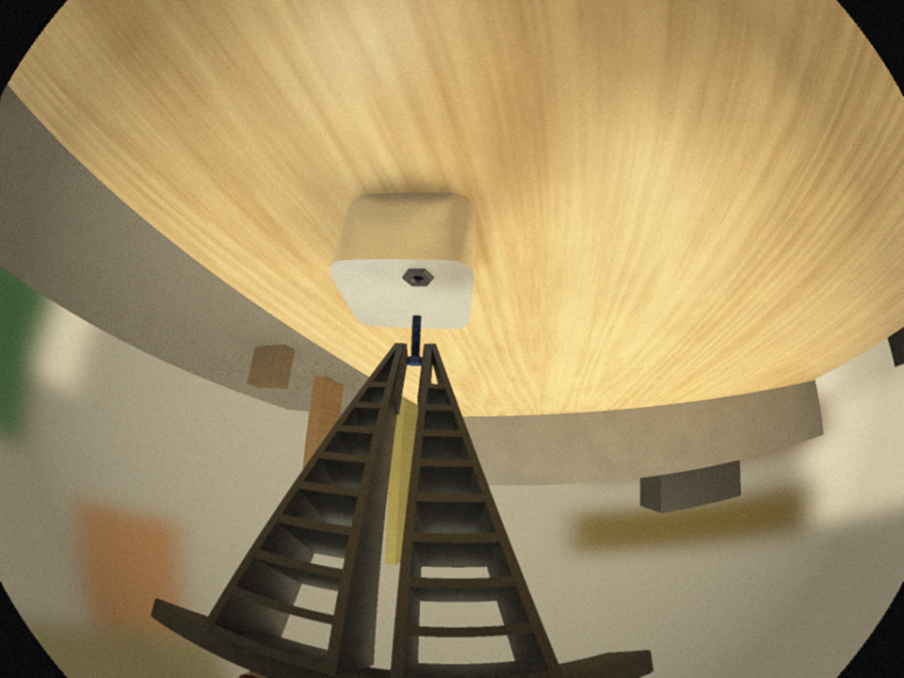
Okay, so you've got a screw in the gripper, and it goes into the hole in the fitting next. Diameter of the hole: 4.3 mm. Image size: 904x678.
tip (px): [417, 316]
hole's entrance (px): [417, 279]
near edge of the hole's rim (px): [418, 276]
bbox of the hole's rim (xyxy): [412, 276, 423, 282]
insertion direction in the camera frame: [0.04, -0.92, 0.39]
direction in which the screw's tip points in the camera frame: [0.01, -0.97, 0.25]
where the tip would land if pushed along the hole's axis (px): [420, 286]
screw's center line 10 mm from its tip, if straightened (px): [414, 339]

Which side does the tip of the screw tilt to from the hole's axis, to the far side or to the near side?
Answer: near side

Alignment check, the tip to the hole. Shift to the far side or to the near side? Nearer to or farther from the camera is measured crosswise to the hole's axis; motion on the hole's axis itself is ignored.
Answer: near side

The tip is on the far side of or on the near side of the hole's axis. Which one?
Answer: far side

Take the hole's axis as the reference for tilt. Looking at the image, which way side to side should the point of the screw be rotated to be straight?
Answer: Right
